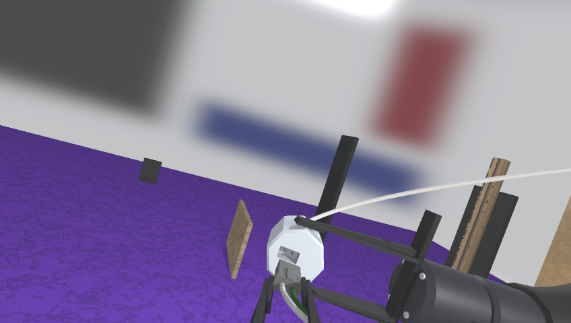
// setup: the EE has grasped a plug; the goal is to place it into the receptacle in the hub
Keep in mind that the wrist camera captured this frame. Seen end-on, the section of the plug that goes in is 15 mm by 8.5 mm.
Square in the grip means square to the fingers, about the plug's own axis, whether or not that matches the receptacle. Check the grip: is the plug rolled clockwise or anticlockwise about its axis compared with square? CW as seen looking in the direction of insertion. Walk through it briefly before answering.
Across its tip, its midline runs from (277, 264) to (298, 272)
Square in the fingers, that would run from (276, 268) to (299, 268)
So it's rolled about 20° clockwise
=> clockwise
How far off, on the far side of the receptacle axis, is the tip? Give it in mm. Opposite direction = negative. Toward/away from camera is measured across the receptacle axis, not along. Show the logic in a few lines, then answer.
Tip at (287, 268), receptacle at (288, 254)
Gap along the axis ≈ 19.4 mm
Pushed straight in, it lands at (288, 257)
Its miss has a component of 2.9 px further from the camera
Scale that way ≈ 1.36 px/mm
Offset = 2.9 / 1.36 = 2.1 mm
=> 2.1
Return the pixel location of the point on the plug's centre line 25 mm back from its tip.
(287, 286)
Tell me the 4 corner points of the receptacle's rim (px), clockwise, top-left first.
(280, 245), (300, 253), (295, 264), (276, 256)
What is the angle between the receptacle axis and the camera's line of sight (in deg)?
20 degrees
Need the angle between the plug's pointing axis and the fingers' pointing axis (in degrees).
0 degrees
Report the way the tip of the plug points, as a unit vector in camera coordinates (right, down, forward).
[0.03, -0.03, 1.00]
